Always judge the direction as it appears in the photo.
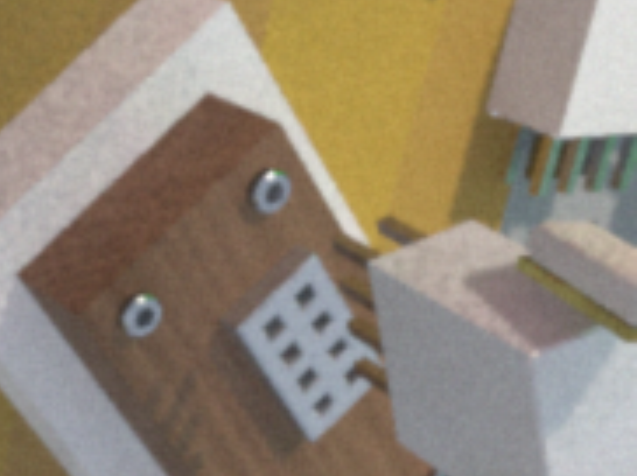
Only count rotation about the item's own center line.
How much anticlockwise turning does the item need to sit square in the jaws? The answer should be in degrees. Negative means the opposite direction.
-19.0
